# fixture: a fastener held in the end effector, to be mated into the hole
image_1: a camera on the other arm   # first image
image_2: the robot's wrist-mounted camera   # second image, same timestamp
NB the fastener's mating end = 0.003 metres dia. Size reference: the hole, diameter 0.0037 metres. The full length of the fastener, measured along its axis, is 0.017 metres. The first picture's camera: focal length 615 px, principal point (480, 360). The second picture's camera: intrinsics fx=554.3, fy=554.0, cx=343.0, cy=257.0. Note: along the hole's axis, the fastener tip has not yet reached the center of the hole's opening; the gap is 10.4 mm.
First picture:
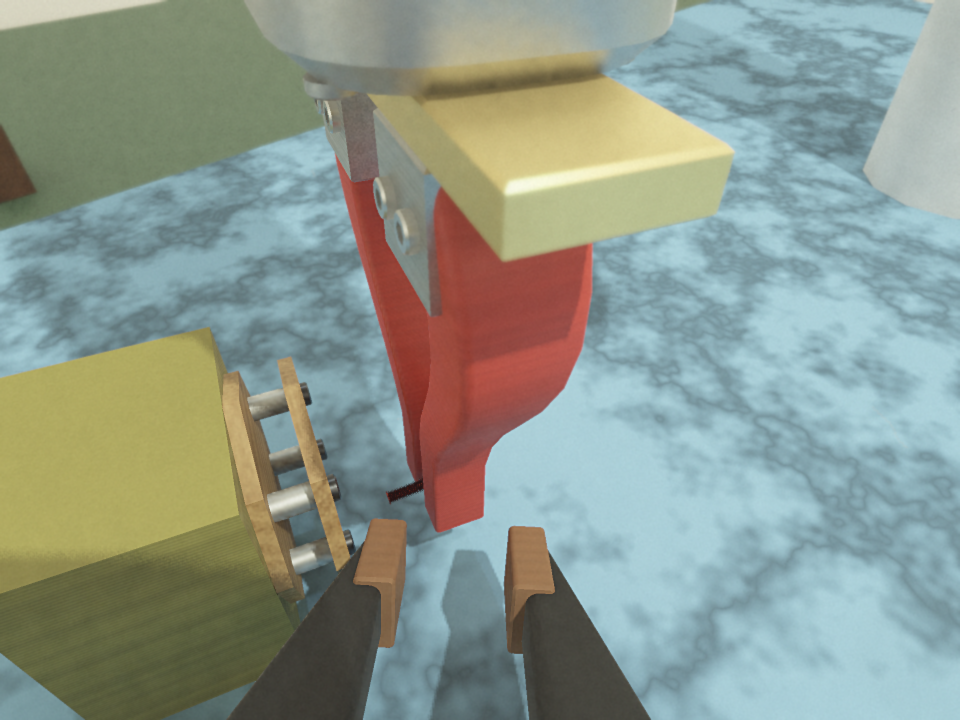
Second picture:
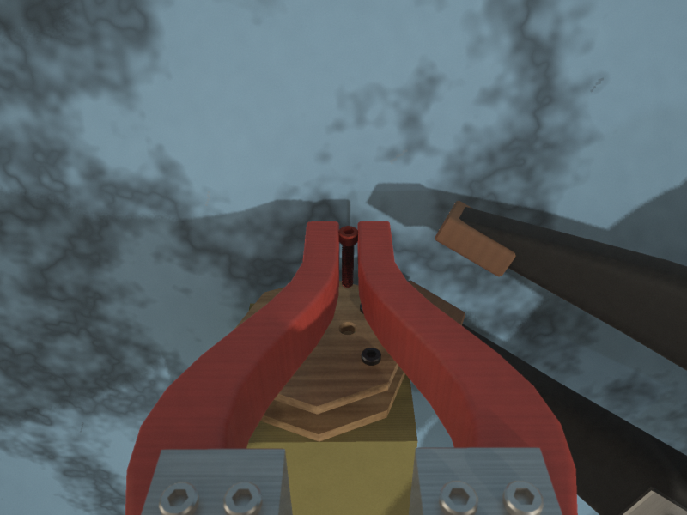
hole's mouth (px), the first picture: (333, 499)
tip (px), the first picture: (387, 498)
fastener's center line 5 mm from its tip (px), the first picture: (410, 489)
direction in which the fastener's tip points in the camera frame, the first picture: [-0.93, 0.32, -0.20]
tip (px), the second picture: (347, 283)
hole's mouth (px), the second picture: (347, 328)
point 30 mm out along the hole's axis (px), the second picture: (346, 231)
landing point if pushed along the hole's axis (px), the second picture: (347, 314)
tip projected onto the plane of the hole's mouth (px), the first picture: (337, 515)

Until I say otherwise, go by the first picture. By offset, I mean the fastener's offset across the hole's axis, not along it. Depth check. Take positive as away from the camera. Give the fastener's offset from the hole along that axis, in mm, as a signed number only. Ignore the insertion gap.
+4

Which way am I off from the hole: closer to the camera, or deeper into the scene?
Deeper into the scene.

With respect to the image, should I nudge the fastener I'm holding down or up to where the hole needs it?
up

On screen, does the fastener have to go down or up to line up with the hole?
Up

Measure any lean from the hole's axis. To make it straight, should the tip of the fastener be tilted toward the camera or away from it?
The tip should be tilted 5° toward the camera.

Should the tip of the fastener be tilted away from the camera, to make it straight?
No
